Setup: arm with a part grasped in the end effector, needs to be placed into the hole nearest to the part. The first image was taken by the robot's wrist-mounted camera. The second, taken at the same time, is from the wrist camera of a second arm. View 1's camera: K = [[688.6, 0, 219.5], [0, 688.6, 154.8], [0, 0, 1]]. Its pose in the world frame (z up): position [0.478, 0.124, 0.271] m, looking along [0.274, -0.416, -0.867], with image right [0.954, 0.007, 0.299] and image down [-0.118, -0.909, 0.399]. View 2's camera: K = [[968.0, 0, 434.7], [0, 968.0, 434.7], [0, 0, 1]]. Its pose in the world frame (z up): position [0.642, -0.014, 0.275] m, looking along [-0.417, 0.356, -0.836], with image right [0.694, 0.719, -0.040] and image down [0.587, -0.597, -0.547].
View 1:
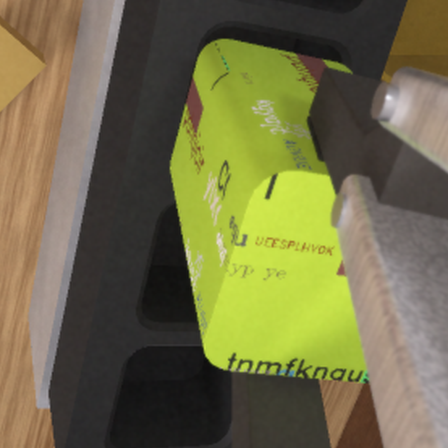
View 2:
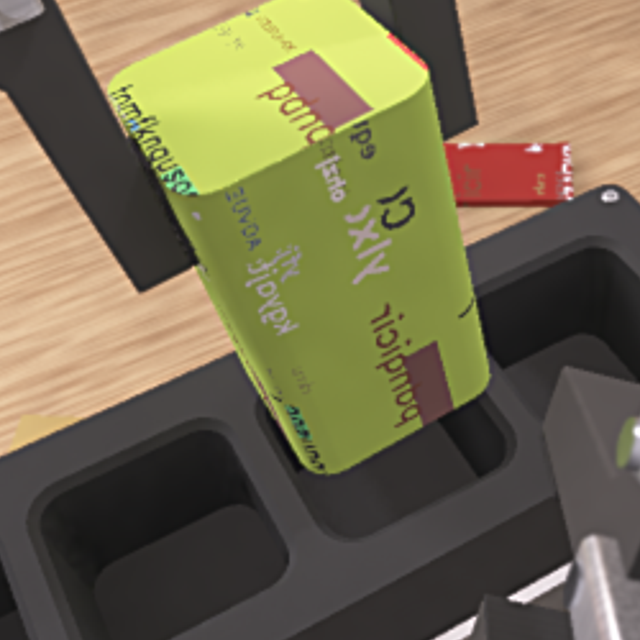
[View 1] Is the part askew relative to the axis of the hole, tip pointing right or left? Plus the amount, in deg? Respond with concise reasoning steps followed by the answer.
Tip at [261, 126]
50 mm back along its center line: [312, 230]
If it were straight, that would be at [348, 216]
The difference has a component of 34.6 px left
At about 4.61 px/mm, that's 34.6 / 4.61 = 7.5 mm
Its tail end leans asin(7.5 / 50) = 9° that way, so its tip points right
Answer: 9 degrees right
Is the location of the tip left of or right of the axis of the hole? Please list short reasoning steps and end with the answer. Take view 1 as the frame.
Tip at [261, 126], hole at [263, 111]
Gap along the axis ≈ 13.4 mm
Pushed straight in, it lands at [244, 109]
Its miss has a component of 19.3 px left
Scale that way ≈ 3.36 px/mm
Offset = 19.3 / 3.36 = 5.7 mm
Answer: Left
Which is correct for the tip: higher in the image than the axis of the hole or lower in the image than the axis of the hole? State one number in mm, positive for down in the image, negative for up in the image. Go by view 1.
-1.3
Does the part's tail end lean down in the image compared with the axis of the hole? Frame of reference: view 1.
Yes
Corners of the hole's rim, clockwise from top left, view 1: [210, 23], [352, 50], [309, 186], [174, 172]
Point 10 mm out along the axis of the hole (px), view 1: [276, 124]
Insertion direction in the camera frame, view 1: [-0.30, -0.40, 0.87]
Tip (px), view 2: [364, 368]
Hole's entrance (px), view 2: [383, 424]
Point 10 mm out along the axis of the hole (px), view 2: [379, 397]
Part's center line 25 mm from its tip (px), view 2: [333, 282]
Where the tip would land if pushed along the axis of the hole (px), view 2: [370, 405]
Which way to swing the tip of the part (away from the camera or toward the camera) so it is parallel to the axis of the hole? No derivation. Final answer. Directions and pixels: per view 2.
Away
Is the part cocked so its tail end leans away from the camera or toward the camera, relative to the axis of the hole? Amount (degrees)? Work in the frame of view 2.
6 degrees away
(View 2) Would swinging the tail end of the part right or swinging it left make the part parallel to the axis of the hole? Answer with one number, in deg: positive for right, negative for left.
7
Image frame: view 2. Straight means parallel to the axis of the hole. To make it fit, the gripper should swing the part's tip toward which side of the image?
Left
